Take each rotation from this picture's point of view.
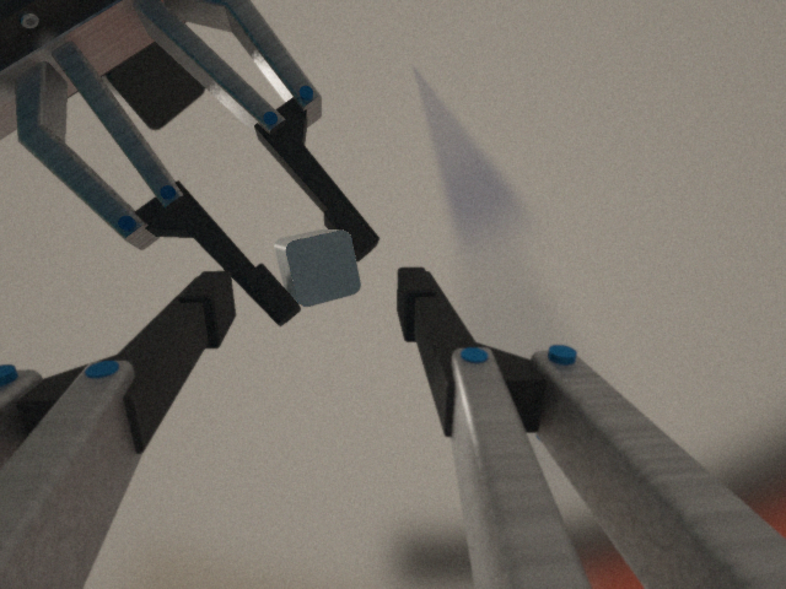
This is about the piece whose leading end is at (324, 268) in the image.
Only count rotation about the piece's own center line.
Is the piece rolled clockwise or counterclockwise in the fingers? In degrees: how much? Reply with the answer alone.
Clockwise, 26°
